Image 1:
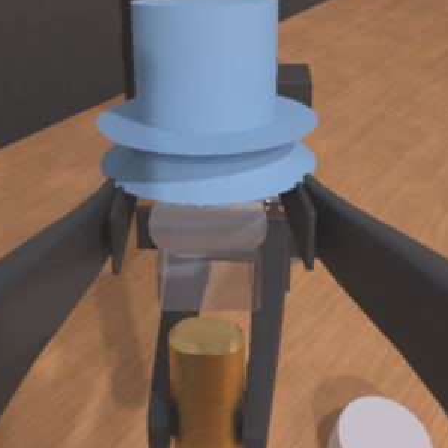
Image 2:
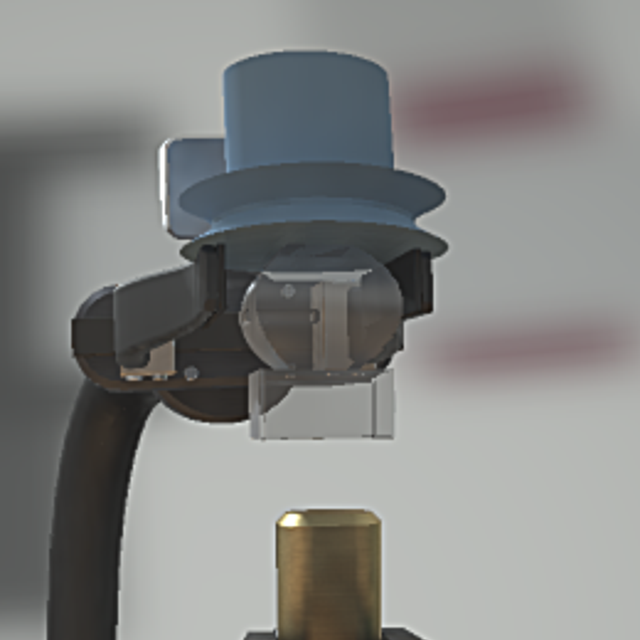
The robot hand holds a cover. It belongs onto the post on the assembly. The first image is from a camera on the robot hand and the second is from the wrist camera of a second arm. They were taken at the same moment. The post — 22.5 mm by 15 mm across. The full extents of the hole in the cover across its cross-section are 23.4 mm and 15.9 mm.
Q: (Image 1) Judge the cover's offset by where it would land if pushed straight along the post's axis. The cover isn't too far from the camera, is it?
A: No, it isn't.
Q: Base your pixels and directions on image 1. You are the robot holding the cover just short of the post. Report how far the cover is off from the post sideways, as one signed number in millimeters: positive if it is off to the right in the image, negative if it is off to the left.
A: +1.2 mm
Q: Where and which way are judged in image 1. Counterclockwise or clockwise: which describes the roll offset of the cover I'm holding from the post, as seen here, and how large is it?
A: Counterclockwise, 3°.
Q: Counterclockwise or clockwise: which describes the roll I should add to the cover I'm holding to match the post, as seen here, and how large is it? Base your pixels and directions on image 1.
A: Clockwise, 3°.
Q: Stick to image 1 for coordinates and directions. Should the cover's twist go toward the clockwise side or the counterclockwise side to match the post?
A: clockwise
